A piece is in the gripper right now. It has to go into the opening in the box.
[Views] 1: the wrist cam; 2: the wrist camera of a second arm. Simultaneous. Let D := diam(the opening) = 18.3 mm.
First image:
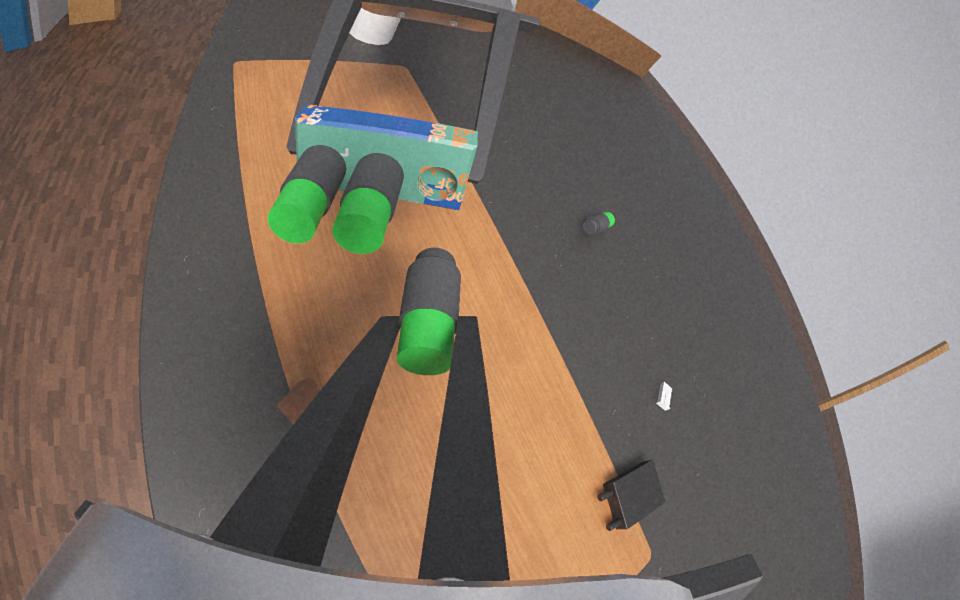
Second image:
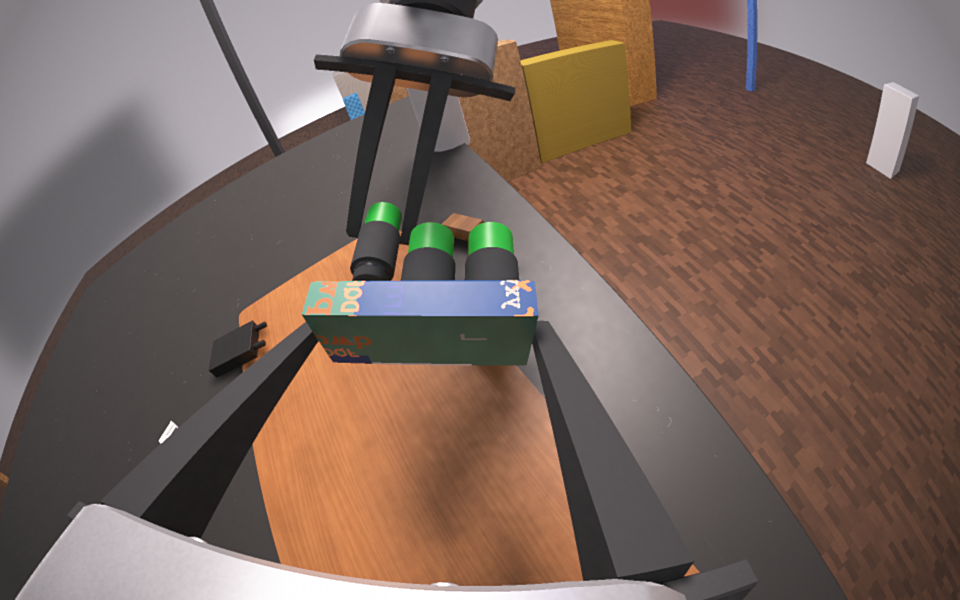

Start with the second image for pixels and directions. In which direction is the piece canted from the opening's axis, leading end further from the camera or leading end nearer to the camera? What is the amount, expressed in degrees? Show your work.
Leading end at (369, 285)
50 mm back along its center line: (384, 216)
If it were straight, that would be at (384, 216)
The difference has a component of 0.1 px nearer to the camera
At about 1.24 px/mm, that's 0.1 / 1.24 = 0.1 mm
Its tail end leans asin(0.1 / 50) = 0° that way
So: 0 degrees
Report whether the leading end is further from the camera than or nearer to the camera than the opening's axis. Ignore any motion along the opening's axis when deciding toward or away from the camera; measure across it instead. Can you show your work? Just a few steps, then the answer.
The second image: leading end at (369, 285), opening at (359, 313)
The first image: leading end at (435, 261), opening at (437, 184)
Let g be the gap along the axis, d the offset away from the second image's camera, and s the offset to the right in the second image
s ≈ 1.8 mm
In the second image it looks 14.8 mm out along the axis: 0.85 g - 0.53 d = 14.8
In the first image it looks 33.5 mm out along the axis: 0.57 g + 0.79 d + 0.25 s = 33.5
Solving: g = 30.0 mm, d = 20.2 mm
So: further
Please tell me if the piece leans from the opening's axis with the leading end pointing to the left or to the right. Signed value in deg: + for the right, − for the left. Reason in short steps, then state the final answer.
Leading end at (369, 285)
50 mm back along its center line: (384, 216)
If it were straight, that would be at (384, 216)
The difference has a component of 0.0 px to the left
At about 1.71 px/mm, that's 0.0 / 1.71 = 0.0 mm
Its tail end leans asin(0.0 / 50) = 0° that way
So: 0
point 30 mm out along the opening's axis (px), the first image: (430, 225)
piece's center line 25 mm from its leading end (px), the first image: (430, 306)
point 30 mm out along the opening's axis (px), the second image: (371, 258)
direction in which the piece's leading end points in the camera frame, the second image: [0.00, 0.81, -0.58]
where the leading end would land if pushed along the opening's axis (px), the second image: (359, 337)
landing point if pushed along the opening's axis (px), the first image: (440, 218)
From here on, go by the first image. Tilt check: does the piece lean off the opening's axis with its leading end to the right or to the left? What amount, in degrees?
0 degrees
